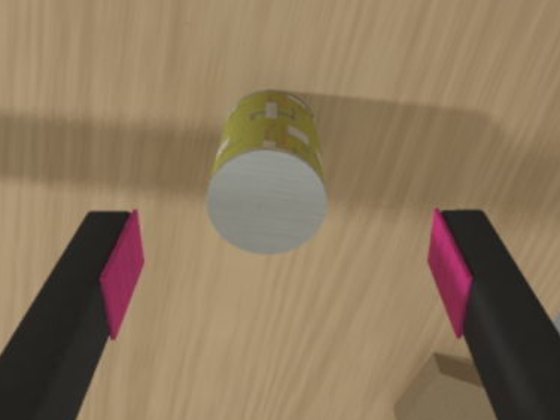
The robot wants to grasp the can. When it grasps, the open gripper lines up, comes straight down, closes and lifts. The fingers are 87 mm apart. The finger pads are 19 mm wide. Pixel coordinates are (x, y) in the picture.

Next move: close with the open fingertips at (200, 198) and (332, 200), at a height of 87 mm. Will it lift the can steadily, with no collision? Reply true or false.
true
